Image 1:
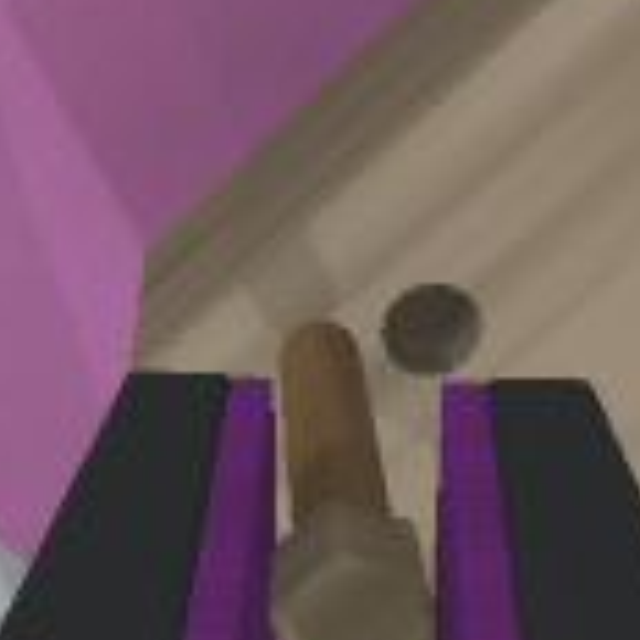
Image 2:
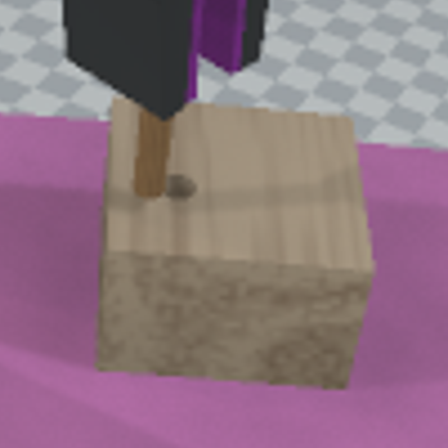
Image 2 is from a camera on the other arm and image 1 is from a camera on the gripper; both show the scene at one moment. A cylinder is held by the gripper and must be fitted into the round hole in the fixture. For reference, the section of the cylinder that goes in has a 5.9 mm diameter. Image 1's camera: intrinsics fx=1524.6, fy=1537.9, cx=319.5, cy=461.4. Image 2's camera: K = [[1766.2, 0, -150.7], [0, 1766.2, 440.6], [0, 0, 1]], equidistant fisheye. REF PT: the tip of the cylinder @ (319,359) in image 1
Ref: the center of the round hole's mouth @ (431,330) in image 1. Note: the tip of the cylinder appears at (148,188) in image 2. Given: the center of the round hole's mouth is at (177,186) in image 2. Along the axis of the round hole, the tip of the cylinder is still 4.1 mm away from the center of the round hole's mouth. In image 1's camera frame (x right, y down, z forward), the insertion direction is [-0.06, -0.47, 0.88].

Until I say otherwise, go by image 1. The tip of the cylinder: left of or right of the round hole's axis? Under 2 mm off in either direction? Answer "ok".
Left
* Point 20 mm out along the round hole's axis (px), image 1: (470,456)
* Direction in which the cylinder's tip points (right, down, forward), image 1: [-0.06, -0.47, 0.88]
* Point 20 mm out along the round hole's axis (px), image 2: (188,97)
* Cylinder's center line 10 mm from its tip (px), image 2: (153,143)
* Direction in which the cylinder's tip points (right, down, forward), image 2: [0.02, 0.69, 0.72]
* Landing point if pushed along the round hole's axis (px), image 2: (146,206)
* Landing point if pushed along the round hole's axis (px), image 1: (316,336)
